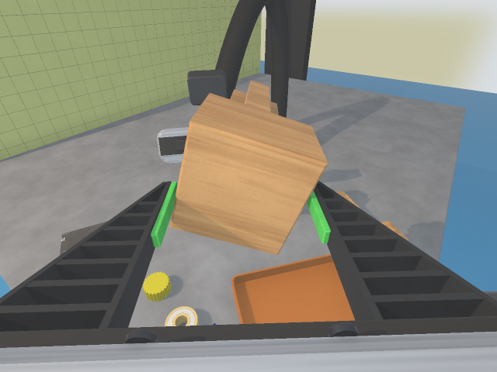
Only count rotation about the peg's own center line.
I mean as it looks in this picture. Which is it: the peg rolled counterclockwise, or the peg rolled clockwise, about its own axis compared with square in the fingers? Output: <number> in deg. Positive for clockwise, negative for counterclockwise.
+17
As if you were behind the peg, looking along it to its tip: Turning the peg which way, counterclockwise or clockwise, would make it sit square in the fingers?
counterclockwise
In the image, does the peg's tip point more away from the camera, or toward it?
away
